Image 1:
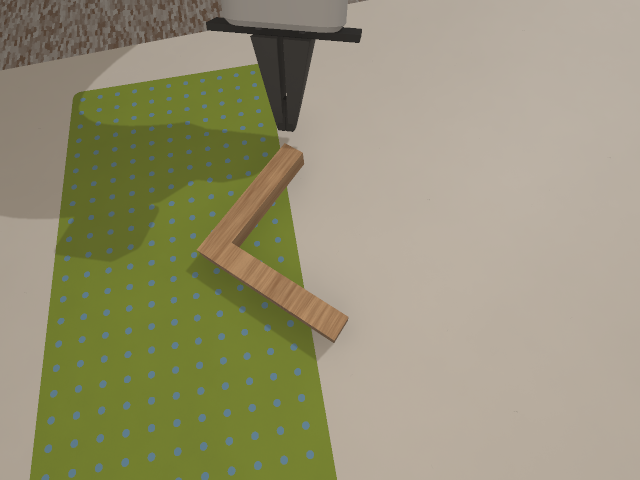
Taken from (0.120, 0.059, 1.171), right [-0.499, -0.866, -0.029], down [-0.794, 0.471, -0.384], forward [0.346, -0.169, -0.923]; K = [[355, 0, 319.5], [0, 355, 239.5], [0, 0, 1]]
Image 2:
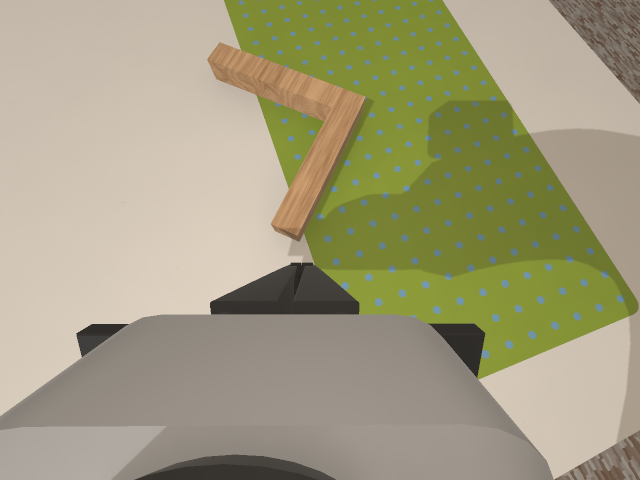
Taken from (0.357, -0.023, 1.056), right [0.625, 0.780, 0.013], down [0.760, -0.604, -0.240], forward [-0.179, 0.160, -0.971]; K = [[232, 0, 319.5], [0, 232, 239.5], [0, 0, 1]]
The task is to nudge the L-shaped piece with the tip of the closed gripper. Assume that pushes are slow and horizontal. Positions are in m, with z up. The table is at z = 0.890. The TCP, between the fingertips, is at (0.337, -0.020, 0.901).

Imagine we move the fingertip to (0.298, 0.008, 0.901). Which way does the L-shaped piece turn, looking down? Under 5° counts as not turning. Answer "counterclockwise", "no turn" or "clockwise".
no turn
